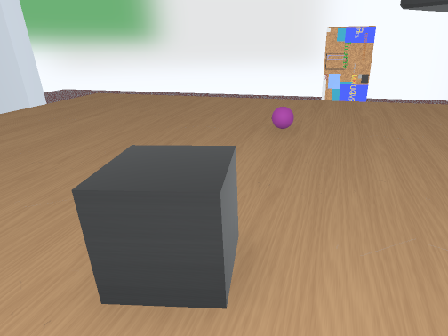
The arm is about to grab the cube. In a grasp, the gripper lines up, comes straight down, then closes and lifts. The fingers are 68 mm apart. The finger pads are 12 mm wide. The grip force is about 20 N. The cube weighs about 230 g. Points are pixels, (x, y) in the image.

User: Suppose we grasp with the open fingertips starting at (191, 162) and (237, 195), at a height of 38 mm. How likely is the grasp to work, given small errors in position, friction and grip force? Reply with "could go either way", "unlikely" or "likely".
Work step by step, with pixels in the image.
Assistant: Way in: a finger hits the cube at (226, 157).
Answer: unlikely
